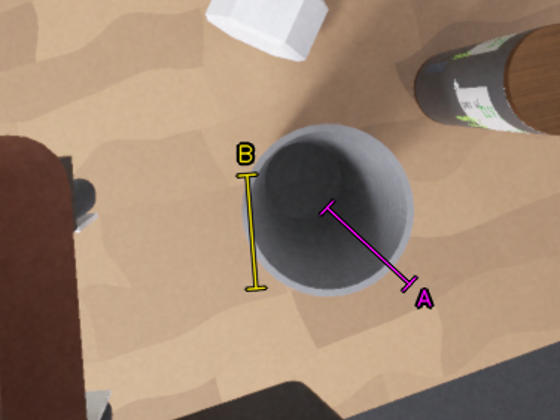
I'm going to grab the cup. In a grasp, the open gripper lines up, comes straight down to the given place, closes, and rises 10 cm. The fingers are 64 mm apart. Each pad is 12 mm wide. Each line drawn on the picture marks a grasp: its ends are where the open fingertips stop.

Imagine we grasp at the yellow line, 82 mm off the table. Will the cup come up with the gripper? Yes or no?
No
